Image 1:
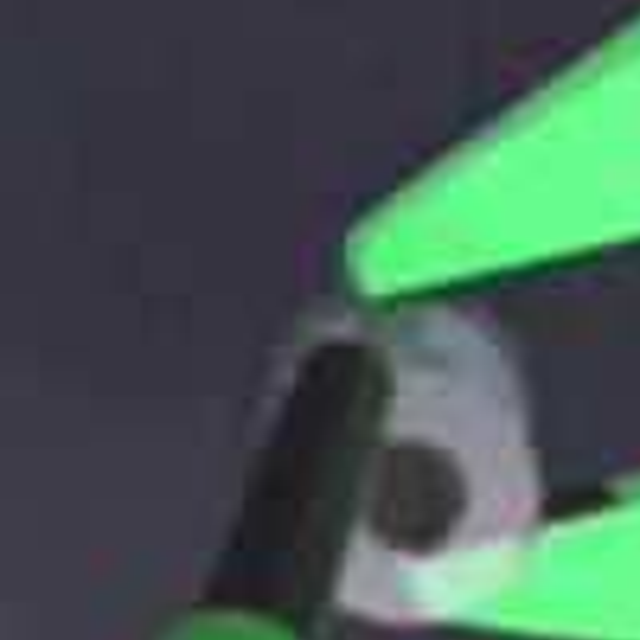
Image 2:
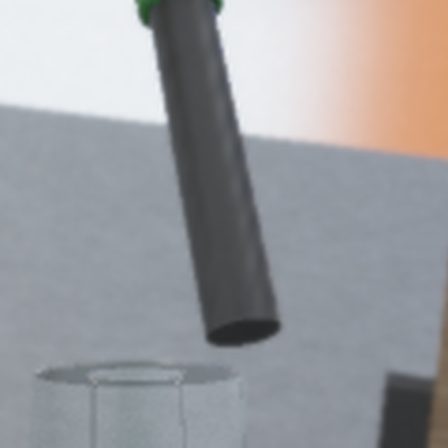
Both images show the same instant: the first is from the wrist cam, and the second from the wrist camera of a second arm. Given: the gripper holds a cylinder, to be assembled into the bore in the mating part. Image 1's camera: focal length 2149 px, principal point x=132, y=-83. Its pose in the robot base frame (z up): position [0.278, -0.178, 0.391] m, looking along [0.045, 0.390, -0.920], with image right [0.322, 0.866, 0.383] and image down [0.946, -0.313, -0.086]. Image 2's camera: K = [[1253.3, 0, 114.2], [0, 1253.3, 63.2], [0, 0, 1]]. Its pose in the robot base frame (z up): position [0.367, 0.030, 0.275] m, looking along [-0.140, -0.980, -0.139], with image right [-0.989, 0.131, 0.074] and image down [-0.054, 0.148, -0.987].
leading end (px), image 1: x=345, y=386
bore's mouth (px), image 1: x=406, y=498
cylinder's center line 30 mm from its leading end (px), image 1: x=280, y=570
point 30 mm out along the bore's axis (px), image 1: x=420, y=638
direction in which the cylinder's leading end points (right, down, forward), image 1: [0.25, -0.24, 0.94]
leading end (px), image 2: x=243, y=333
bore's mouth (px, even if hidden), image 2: x=137, y=374
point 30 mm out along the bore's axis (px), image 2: x=136, y=115
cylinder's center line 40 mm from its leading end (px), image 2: x=186, y=41
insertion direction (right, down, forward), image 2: [0.00, 0.93, -0.36]
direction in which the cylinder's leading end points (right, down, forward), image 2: [0.13, 0.84, -0.53]
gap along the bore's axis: 5.0 mm
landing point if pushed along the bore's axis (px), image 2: x=245, y=378
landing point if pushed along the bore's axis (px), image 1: x=345, y=369

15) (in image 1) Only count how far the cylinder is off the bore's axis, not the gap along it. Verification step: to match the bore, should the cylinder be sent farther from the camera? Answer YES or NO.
YES

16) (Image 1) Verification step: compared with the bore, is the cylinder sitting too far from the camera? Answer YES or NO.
NO

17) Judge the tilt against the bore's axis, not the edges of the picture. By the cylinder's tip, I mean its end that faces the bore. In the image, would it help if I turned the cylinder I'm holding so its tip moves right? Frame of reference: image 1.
No

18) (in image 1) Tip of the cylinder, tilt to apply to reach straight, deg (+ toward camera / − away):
-9°
